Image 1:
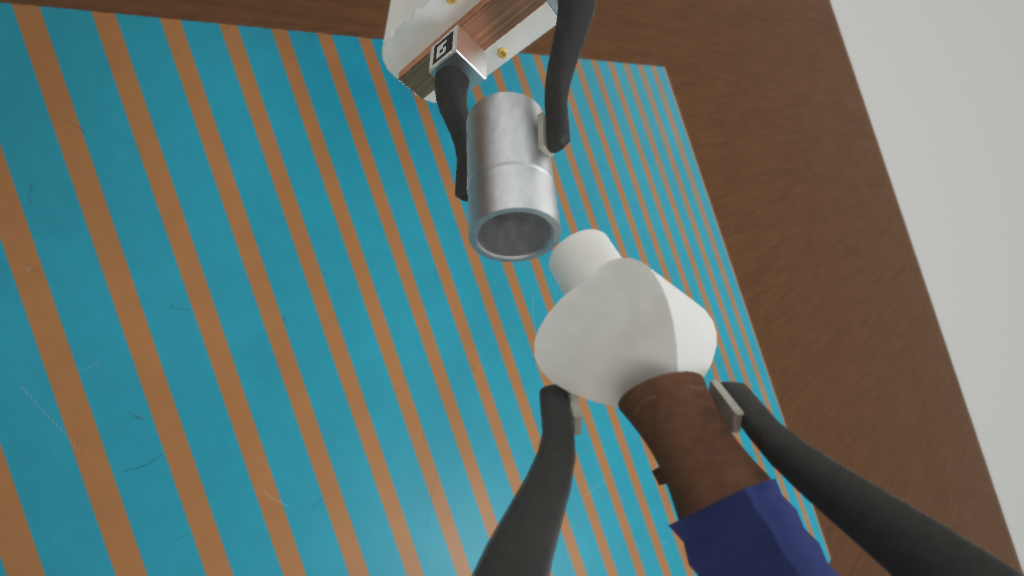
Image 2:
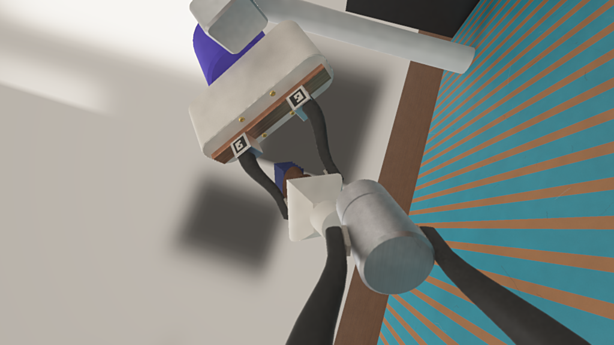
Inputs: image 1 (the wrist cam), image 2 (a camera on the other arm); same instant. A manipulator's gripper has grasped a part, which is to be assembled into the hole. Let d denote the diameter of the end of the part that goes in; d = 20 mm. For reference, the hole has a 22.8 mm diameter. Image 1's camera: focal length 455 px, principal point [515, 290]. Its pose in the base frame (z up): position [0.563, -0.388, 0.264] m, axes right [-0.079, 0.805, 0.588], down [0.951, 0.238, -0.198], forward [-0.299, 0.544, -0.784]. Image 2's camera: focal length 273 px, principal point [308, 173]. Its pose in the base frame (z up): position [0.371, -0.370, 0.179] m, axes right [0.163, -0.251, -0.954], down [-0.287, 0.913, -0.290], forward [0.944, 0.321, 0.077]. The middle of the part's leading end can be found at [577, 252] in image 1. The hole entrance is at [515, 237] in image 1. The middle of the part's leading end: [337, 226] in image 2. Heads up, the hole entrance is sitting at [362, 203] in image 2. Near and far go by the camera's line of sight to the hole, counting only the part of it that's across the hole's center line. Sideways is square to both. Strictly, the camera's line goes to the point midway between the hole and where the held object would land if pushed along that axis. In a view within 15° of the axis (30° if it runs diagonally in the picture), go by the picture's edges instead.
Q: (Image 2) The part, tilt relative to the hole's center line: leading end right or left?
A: right
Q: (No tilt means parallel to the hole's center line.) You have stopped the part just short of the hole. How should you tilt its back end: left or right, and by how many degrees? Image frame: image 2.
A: Right, 18°
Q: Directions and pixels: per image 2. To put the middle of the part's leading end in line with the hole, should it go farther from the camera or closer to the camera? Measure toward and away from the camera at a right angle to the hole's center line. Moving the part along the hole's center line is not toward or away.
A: closer
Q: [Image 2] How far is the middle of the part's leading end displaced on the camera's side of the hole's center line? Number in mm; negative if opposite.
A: -9
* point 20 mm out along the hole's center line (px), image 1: [519, 295]
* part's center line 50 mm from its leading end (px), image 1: [663, 395]
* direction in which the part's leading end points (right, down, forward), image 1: [-0.36, -0.76, 0.54]
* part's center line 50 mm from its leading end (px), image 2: [305, 198]
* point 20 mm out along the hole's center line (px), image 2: [353, 188]
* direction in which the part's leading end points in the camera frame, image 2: [0.37, 0.23, -0.90]
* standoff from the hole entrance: 4 mm
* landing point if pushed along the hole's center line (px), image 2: [338, 229]
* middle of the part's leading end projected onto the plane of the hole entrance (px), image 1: [575, 241]
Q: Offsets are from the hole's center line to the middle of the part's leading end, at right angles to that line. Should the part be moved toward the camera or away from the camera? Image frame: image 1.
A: toward the camera
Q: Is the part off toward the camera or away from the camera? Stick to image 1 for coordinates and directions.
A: away from the camera
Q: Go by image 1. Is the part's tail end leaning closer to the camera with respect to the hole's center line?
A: yes
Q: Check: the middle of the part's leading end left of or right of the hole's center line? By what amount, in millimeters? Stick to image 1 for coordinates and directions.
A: right, 18 mm
